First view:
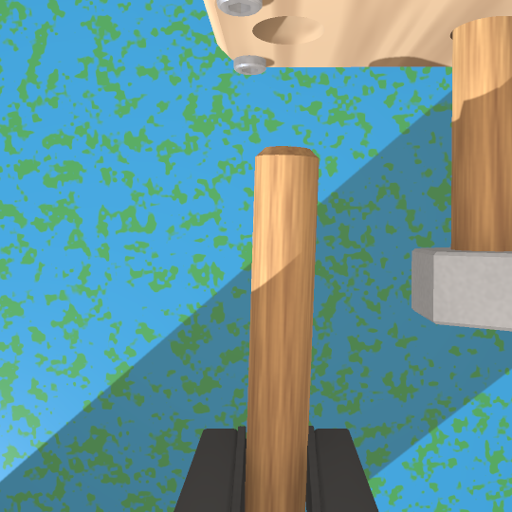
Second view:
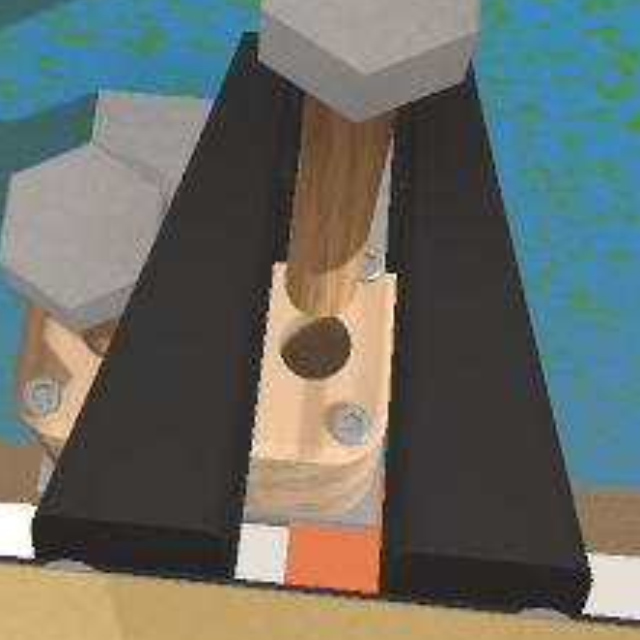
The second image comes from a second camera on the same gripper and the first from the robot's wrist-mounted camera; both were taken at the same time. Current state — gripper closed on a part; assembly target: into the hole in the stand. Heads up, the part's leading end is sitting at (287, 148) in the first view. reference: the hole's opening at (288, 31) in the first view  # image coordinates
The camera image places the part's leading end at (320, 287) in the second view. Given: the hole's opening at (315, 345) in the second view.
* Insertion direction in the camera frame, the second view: [0.01, 0.34, 0.94]
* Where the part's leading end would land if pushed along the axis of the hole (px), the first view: (287, 39)
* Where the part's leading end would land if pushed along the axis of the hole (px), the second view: (317, 323)
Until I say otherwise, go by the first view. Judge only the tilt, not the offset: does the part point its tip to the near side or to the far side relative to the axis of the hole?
Near side
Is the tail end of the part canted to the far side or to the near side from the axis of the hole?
Far side
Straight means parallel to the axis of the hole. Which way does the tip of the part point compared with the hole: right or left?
Right
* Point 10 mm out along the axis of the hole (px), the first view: (288, 97)
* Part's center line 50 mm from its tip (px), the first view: (276, 453)
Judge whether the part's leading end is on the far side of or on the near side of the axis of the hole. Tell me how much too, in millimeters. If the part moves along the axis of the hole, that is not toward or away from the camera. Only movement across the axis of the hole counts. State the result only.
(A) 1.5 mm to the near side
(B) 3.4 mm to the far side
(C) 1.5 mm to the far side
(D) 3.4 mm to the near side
B
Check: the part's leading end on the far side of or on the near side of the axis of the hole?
Far side
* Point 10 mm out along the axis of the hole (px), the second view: (316, 325)
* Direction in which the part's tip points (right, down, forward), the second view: [-0.03, 0.37, 0.93]
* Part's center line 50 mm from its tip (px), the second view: (347, 126)
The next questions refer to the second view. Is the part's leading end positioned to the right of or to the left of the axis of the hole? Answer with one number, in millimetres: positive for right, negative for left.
+0.2
